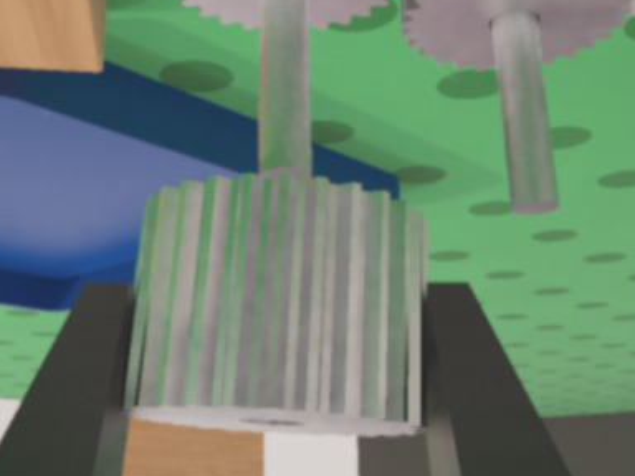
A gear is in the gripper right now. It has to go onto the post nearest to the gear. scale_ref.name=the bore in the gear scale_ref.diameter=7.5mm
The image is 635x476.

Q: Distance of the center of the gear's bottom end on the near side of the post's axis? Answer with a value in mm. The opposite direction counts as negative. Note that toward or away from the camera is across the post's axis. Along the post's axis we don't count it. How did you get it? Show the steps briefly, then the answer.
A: Leading end at x=285, y=220, post at x=285, y=176
Gap along the axis ≈ 5.4 mm
Pushed straight on, it lands at x=285, y=177
Its miss has a component of 1.0 px to the far side
Scale that way ≈ 2.7 px/mm
Offset = 1.0 / 2.7 = 0.4 mm
So: -0.4
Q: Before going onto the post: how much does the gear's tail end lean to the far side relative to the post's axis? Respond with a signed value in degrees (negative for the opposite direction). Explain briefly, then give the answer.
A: Leading end at x=285, y=220
20 mm back along its center line: x=274, y=394
If it were straight, that would be at x=285, y=394
The difference has a component of 0.1 px to the near side
At about 0.96 px/mm, that's 0.1 / 0.96 = 0.1 mm
Its tail end leans asin(0.1 / 20) = 0° that way
So: 0
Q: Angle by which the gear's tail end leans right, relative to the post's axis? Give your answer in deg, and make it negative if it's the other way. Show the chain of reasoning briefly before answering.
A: Leading end at x=285, y=220
20 mm back along its center line: x=274, y=394
If it were straight, that would be at x=285, y=394
The difference has a component of 11.3 px left
At about 9.03 px/mm, that's 11.3 / 9.03 = 1.3 mm
Its tail end leans asin(1.3 / 20) = 4° that way, so its leading end points right
So: -4
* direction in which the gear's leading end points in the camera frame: [0.05, -0.92, 0.40]
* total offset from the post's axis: 0.4 mm
